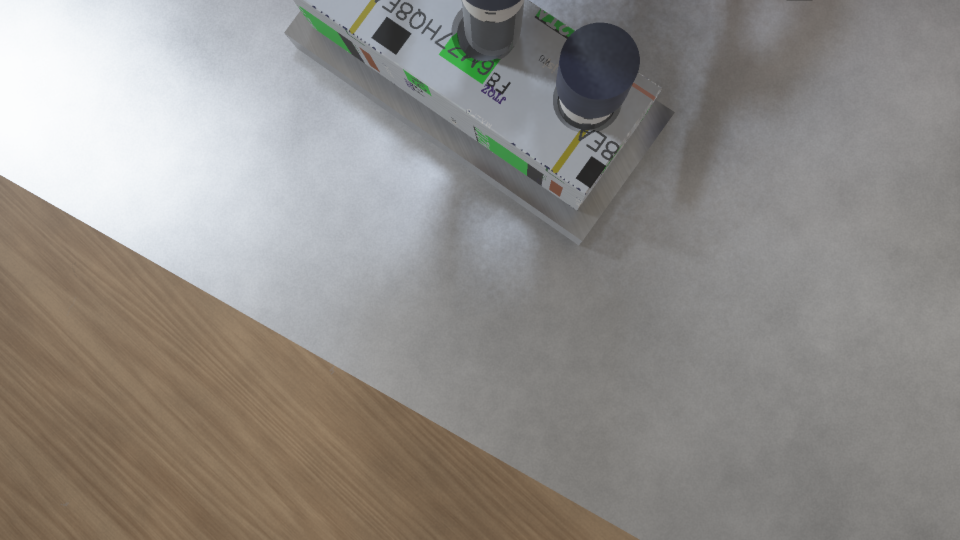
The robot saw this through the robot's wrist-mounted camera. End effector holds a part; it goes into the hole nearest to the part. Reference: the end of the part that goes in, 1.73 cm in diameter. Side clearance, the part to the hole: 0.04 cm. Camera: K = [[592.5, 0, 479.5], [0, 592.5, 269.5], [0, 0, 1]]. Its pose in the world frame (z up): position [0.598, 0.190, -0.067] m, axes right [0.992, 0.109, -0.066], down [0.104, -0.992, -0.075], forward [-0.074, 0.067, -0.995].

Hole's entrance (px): (484,30)
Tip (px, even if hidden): (492,29)
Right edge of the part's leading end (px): (517,26)
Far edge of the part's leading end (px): (490,4)
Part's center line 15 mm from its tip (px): (493,6)
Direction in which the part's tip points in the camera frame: [0.02, 0.02, 1.00]
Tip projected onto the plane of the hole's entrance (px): (493,34)
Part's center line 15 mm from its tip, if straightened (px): (490,4)
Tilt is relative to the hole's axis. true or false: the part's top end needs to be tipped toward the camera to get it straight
false
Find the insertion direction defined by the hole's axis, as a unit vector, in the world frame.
[0.00, 0.00, -1.00]
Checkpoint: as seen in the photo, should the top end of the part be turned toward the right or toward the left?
left
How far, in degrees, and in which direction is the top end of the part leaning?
3° to the right
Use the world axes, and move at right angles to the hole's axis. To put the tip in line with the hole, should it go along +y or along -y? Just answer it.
+y
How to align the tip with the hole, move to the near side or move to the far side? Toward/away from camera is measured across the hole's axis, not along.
Far side
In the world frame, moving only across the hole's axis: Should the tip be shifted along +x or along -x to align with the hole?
-x
